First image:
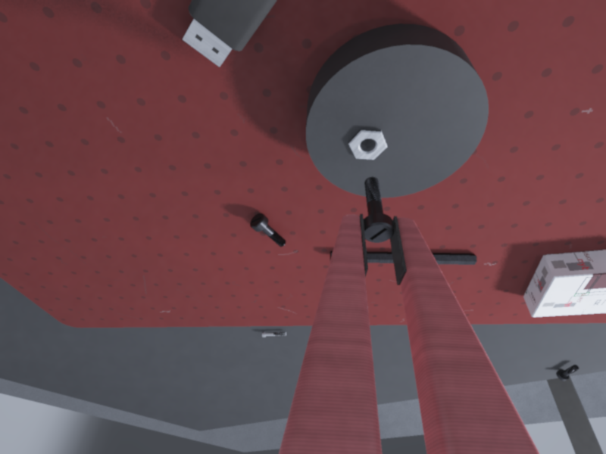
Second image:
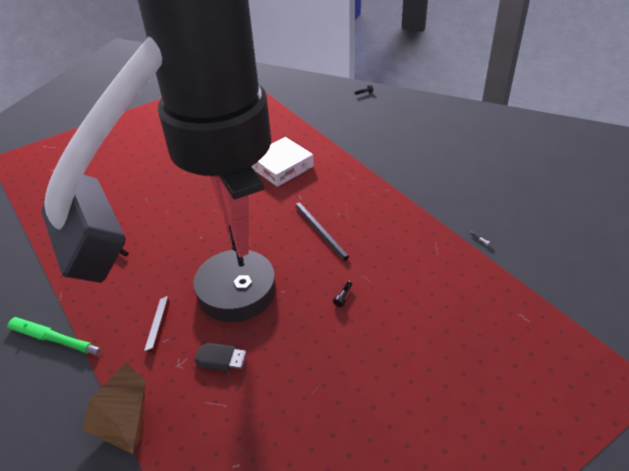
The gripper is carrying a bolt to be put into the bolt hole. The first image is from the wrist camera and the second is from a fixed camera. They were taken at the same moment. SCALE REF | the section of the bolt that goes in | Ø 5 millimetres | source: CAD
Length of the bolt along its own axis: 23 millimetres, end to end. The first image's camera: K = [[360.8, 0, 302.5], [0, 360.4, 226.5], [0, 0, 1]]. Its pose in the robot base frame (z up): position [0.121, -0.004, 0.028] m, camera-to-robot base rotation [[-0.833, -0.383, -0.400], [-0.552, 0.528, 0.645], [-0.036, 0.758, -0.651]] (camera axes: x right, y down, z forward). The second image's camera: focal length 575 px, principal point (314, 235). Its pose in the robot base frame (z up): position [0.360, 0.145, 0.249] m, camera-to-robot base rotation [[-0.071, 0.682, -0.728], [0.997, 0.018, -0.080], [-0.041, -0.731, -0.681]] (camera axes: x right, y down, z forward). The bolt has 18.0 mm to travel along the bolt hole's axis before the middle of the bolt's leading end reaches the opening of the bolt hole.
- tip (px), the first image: (371, 181)
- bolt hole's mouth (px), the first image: (367, 146)
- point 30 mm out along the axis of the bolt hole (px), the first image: (375, 204)
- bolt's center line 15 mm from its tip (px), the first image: (375, 214)
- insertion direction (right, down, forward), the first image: [0.04, -0.76, 0.65]
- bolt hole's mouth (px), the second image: (242, 281)
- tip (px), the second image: (241, 264)
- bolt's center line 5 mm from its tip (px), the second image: (240, 260)
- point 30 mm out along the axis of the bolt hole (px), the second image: (237, 254)
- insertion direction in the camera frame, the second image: [0.04, 0.73, 0.68]
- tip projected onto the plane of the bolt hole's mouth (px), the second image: (244, 280)
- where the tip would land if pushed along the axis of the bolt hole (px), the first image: (367, 149)
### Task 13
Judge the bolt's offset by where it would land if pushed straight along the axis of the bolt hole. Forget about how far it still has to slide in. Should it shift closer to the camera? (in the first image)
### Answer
Yes
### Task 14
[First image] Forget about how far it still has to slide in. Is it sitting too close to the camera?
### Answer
No
